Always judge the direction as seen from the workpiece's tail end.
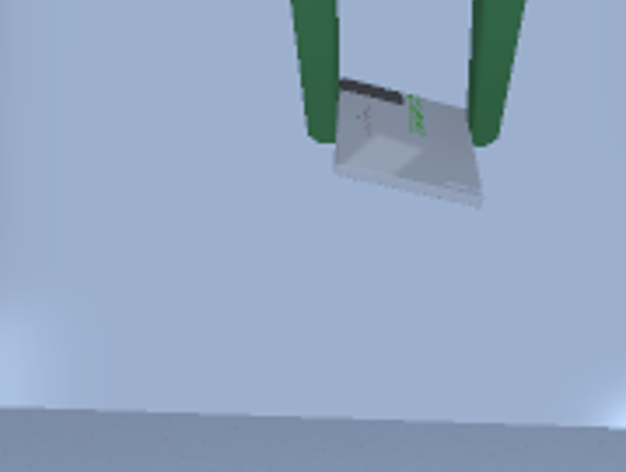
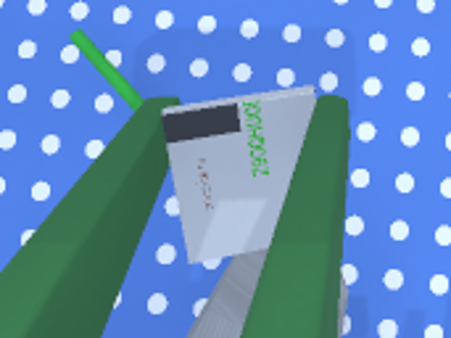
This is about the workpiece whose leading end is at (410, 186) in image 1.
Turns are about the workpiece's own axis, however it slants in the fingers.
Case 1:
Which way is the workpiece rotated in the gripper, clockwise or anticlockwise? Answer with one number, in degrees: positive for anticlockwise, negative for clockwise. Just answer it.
14
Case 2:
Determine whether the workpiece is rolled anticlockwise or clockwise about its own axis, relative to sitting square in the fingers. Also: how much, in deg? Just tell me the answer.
Anticlockwise, 14°
